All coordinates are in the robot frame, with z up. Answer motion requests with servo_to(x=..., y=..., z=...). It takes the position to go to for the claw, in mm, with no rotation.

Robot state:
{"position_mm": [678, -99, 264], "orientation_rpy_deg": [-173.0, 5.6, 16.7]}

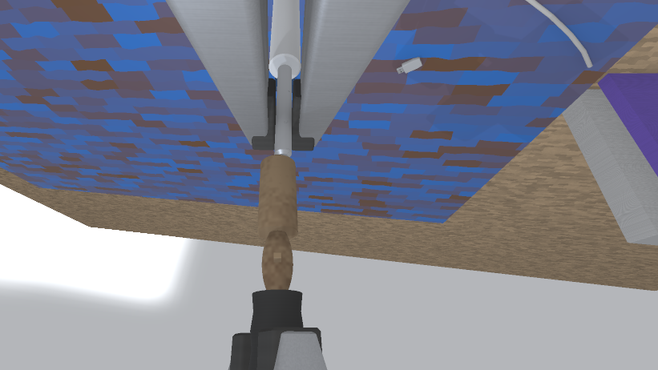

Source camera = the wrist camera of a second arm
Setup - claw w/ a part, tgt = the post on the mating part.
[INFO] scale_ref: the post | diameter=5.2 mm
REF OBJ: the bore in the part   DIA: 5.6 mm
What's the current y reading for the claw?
-99 mm
